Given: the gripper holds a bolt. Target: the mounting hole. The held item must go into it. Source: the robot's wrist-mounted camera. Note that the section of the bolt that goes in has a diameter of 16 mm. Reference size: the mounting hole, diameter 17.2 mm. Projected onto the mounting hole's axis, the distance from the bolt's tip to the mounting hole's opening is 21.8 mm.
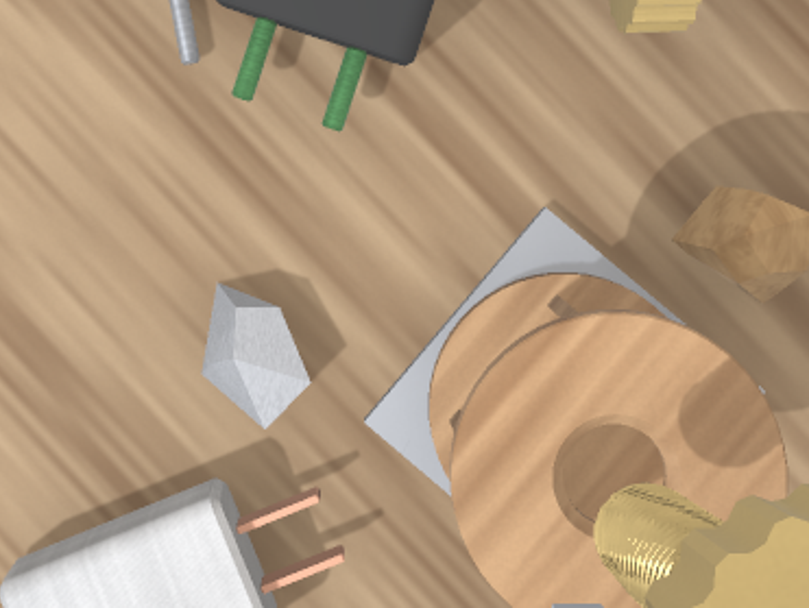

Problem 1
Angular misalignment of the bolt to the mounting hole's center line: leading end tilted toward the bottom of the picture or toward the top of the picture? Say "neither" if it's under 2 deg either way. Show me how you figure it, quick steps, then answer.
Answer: Leading end at (646, 534)
30 mm back along its center line: (701, 581)
If it were straight, that would be at (698, 606)
The difference has a component of 24.9 px toward the top of the picture
At about 7.81 px/mm, that's 24.9 / 7.81 = 3.2 mm
Its back end leans asin(3.2 / 30) = 6° that way, so its leading end points toward the bottom of the picture
=> down
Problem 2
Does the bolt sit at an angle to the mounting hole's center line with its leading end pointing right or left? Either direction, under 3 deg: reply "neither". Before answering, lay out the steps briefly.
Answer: Leading end at (646, 534)
30 mm back along its center line: (701, 581)
If it were straight, that would be at (698, 606)
The difference has a component of 3.7 px right
At about 7.88 px/mm, that's 3.7 / 7.88 = 0.5 mm
Its back end leans asin(0.5 / 30) = 1° that way, so its leading end points left
=> neither
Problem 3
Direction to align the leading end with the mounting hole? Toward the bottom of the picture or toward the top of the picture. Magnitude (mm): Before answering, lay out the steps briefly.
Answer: Leading end at (646, 534), mounting hole at (617, 478)
Gap along the axis ≈ 21.8 mm
Pushed straight in, it lands at (616, 494)
Its miss has a component of 15.8 px toward the bottom of the picture
Scale that way ≈ 6.08 px/mm
Offset = 15.8 / 6.08 = 2.6 mm
=> up, 2.6 mm
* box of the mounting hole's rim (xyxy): [564, 426, 669, 530]
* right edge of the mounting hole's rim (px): (669, 479)
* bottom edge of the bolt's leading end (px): (647, 584)
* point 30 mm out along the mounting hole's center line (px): (659, 534)
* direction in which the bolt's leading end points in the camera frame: [0.03, 0.12, 0.99]
